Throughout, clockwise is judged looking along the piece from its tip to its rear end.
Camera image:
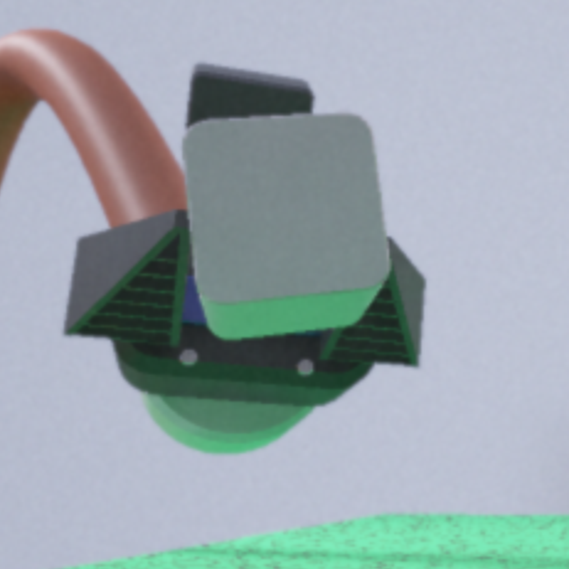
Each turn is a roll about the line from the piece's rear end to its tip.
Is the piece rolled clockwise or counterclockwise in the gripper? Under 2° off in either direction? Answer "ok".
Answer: Counterclockwise
